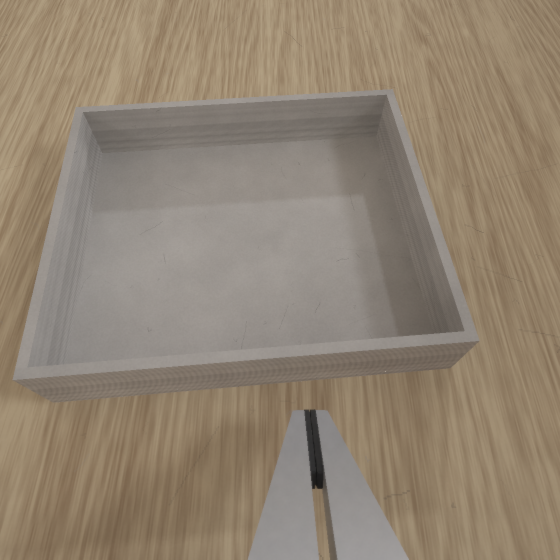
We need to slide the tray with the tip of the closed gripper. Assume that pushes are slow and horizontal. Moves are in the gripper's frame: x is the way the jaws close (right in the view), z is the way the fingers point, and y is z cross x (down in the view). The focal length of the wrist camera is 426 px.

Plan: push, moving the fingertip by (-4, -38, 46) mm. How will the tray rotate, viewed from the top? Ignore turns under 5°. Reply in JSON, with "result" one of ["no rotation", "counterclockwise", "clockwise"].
{"result": "counterclockwise"}

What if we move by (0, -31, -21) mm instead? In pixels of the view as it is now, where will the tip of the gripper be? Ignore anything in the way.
(317, 369)

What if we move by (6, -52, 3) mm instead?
(331, 265)
